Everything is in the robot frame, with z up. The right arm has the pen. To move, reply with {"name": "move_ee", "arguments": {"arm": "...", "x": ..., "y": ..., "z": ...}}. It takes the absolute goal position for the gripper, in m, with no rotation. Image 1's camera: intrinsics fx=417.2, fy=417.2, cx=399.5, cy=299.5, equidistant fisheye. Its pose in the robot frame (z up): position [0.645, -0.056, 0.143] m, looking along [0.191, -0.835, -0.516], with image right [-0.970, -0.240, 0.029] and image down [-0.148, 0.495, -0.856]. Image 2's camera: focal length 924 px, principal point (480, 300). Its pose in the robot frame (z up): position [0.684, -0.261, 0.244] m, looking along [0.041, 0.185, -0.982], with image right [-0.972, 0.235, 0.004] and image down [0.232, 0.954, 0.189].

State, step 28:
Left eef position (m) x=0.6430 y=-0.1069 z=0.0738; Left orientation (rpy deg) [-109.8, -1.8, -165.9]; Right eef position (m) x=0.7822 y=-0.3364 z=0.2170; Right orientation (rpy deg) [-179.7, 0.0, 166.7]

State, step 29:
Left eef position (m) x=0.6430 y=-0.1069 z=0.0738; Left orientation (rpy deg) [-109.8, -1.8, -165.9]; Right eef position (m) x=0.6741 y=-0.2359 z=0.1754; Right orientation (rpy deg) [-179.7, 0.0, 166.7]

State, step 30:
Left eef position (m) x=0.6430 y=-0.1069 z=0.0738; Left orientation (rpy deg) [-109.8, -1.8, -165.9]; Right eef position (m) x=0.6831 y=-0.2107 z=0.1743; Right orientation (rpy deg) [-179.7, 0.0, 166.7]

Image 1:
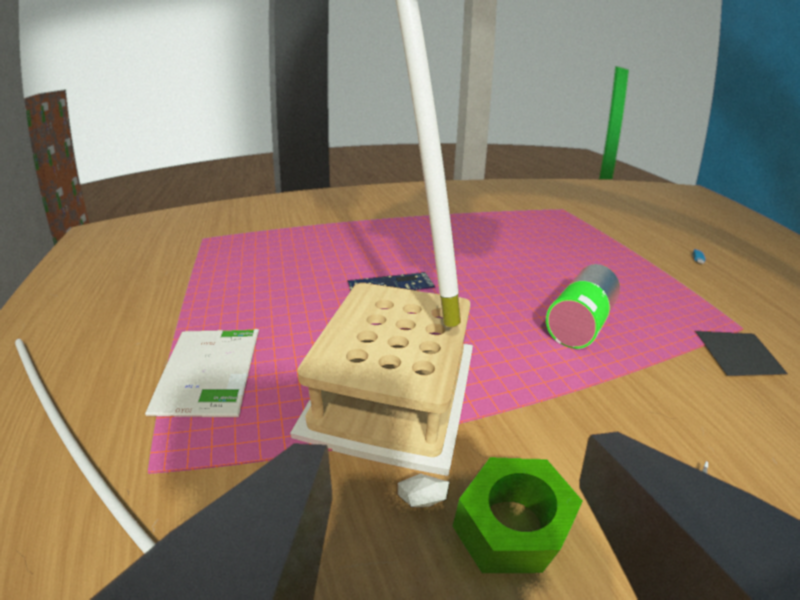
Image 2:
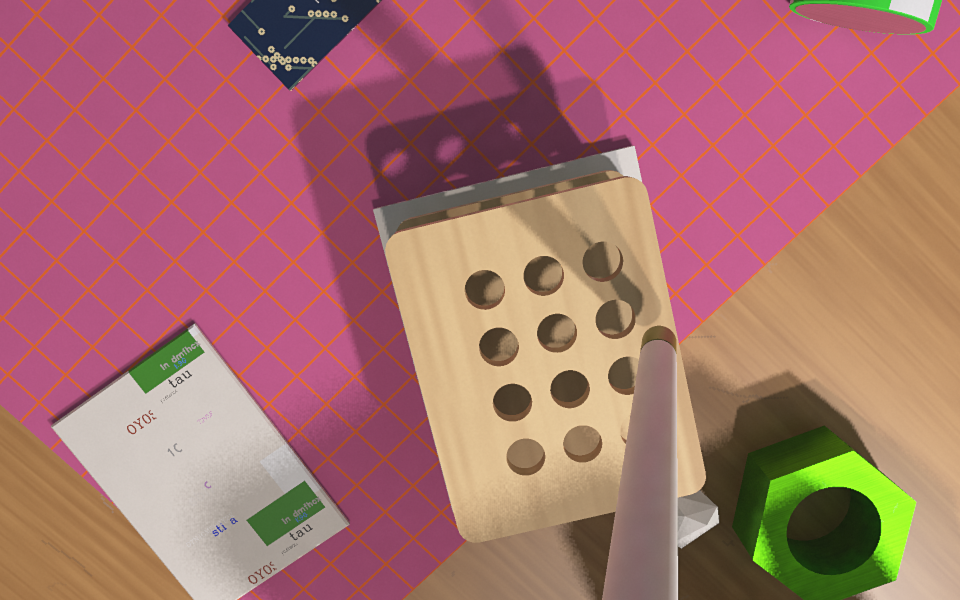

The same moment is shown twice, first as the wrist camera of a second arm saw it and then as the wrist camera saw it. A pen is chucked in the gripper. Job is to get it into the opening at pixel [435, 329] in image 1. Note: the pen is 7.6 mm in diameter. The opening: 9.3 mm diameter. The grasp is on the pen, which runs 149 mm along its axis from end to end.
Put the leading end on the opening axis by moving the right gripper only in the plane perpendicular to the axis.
{"name": "move_ee", "arguments": {"arm": "right", "x": 0.6908, "y": -0.2160, "z": 0.1743}}
